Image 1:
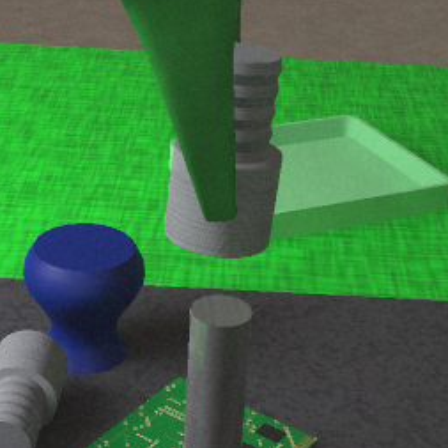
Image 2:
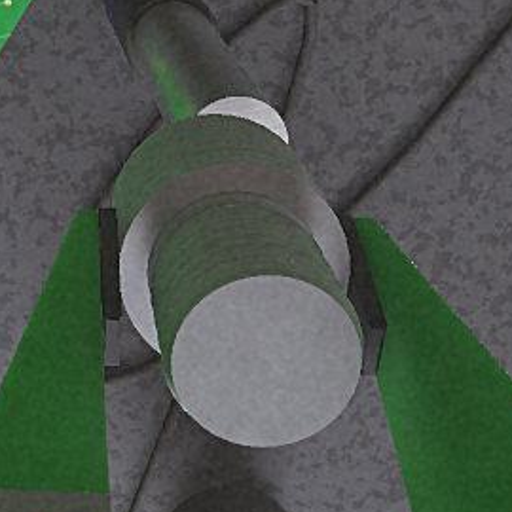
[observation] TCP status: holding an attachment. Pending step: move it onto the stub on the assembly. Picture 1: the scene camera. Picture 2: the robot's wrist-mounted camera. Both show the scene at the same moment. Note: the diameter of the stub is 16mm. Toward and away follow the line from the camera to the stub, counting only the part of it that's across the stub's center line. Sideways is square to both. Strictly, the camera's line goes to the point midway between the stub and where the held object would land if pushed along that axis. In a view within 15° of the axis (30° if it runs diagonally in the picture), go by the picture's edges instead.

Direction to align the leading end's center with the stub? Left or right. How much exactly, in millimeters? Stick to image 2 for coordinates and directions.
right, 7 mm

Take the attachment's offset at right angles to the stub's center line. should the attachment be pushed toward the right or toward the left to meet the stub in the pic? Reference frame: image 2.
toward the right

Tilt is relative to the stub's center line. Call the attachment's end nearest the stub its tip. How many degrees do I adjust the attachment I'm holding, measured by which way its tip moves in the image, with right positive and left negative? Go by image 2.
-2°

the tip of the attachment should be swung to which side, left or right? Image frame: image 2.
left

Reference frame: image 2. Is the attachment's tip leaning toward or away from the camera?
It's leaning away from the camera.

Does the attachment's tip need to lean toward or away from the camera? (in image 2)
It needs to lean toward the camera.
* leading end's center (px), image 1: (216, 236)
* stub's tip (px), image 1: (221, 310)
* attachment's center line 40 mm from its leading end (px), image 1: (237, 89)
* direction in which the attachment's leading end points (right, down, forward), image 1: [-0.09, 0.92, 0.37]
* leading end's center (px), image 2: (211, 209)
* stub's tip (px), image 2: (235, 147)
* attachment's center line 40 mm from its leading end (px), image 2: (252, 325)
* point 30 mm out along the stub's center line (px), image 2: (281, 224)
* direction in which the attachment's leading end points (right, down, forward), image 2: [0.08, -0.28, 0.96]
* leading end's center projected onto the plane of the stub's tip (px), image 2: (189, 163)
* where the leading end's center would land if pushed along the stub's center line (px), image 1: (212, 296)
